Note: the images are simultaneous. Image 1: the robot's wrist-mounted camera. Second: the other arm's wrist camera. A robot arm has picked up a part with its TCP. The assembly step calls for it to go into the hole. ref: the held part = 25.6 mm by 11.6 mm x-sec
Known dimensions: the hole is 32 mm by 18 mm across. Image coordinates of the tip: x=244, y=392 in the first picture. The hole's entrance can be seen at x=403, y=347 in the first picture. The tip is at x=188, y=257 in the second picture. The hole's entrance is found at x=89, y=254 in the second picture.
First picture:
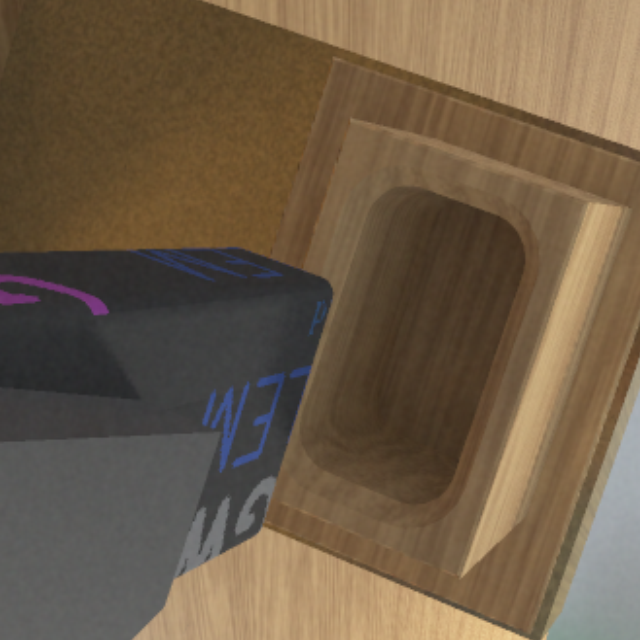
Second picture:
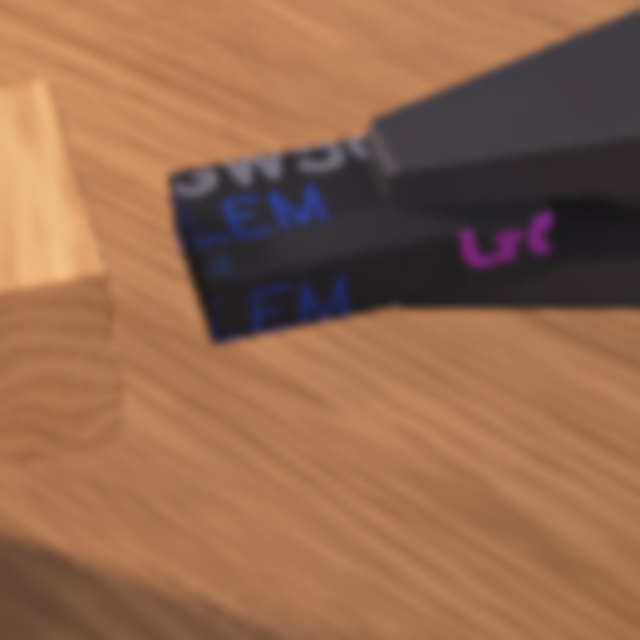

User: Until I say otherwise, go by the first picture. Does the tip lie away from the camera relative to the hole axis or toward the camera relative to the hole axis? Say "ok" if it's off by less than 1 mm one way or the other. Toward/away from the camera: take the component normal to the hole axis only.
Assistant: Away

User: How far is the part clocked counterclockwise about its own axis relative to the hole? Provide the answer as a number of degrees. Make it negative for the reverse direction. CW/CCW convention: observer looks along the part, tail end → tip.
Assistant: 1.0

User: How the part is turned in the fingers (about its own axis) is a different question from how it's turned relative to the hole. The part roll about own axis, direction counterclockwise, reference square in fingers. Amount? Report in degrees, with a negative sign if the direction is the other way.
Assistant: 1.0
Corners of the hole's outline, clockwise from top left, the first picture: x=373, y=172, x=533, y=229, x=433, y=523, x=279, y=459
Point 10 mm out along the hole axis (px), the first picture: x=365, y=357
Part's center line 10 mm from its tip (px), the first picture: x=186, y=408
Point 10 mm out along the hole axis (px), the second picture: x=166, y=239
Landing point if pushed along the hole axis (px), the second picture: x=89, y=276
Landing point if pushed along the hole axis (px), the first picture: x=308, y=374
